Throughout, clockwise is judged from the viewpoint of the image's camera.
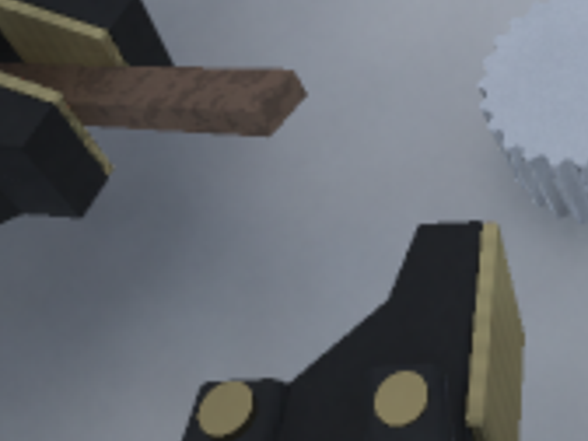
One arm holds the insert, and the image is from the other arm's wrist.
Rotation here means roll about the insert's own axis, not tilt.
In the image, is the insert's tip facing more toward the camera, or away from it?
Toward
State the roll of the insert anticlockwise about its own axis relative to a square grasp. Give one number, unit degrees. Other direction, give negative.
-15
